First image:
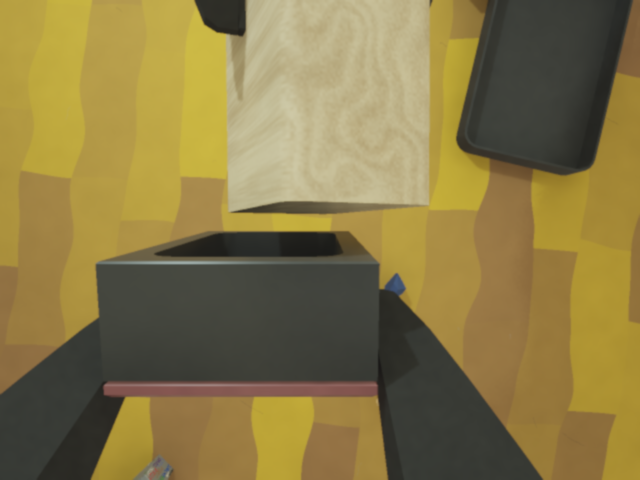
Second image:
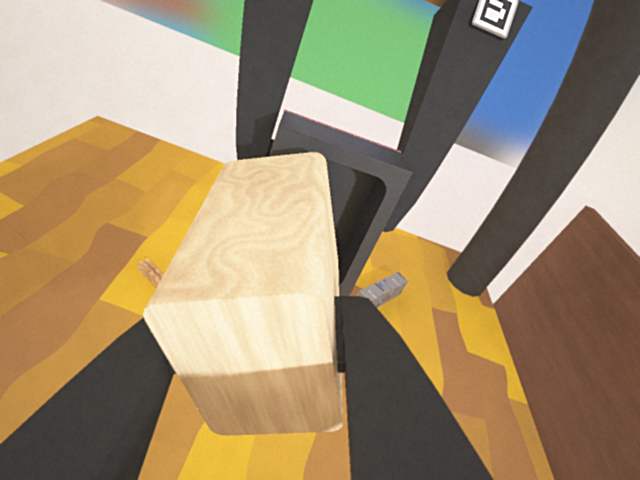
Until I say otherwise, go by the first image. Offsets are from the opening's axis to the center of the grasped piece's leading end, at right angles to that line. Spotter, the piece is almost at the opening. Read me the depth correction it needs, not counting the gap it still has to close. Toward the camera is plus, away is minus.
-5 mm
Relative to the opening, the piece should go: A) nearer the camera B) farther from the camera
B
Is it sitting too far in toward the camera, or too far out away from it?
Too far in toward the camera
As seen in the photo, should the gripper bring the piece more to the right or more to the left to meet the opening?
It should bring it more to the left.
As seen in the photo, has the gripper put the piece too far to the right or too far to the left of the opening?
It has put it too far to the right.
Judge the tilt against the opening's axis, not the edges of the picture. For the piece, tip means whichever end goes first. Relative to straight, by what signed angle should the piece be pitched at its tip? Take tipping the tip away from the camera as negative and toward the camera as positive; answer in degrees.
-5°
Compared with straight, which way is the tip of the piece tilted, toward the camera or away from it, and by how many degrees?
Toward the camera, 5°
